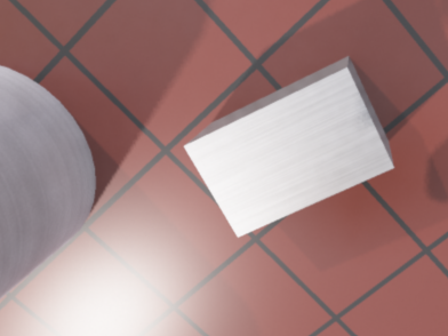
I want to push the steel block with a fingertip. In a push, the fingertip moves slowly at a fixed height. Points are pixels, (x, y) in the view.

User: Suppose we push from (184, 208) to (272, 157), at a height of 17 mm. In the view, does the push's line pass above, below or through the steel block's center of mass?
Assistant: Through it

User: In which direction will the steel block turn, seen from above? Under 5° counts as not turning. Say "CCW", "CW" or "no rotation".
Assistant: no rotation
